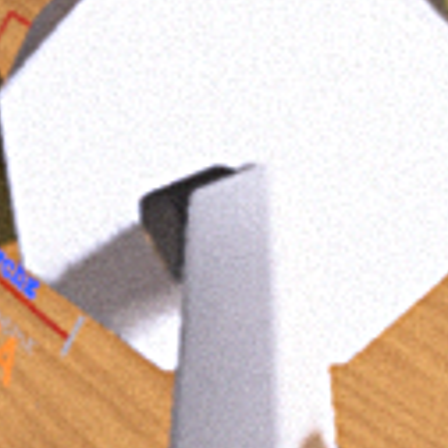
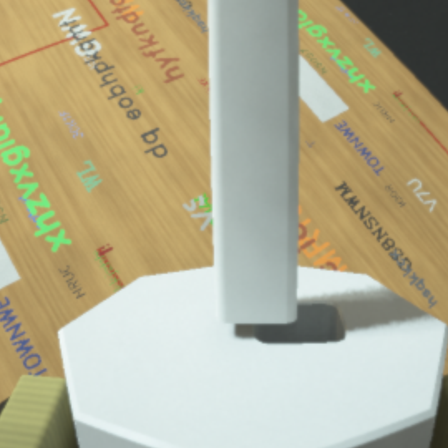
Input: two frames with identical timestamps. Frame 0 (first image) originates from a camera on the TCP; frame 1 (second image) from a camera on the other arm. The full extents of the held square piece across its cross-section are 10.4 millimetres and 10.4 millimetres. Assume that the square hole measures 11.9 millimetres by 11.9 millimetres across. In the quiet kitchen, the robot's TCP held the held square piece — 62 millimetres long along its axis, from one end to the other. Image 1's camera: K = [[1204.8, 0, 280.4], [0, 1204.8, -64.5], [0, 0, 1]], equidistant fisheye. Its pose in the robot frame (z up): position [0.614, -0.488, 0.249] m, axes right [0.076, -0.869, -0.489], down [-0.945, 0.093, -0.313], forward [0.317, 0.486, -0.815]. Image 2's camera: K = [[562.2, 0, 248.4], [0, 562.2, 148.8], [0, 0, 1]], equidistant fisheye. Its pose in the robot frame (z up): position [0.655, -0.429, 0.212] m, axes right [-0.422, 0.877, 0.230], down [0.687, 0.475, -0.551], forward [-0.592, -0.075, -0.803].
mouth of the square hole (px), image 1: (202, 225)
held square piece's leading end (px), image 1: (252, 216)
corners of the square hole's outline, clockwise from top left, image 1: (127, 201), (228, 159), (277, 248), (178, 287)
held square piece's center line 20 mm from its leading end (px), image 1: (253, 325)
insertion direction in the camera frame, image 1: [-0.02, -0.27, 0.96]
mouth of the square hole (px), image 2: (299, 321)
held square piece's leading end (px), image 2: (256, 305)
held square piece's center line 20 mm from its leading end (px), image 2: (255, 160)
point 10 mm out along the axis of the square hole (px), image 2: (300, 253)
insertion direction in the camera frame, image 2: [0.01, 0.98, 0.18]
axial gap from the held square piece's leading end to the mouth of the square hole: 2.6 mm
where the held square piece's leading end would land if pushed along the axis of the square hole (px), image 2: (256, 321)
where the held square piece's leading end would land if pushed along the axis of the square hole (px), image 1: (252, 205)
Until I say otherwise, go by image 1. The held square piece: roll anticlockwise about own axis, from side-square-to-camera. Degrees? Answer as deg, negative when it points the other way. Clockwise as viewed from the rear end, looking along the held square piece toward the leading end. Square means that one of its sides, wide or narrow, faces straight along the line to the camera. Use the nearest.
24
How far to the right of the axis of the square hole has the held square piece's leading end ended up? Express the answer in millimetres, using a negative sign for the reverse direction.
5.1
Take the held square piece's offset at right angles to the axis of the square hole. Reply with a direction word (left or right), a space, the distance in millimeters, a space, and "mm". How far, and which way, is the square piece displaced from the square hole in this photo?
right 5.1 mm
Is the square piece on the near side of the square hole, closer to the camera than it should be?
Yes
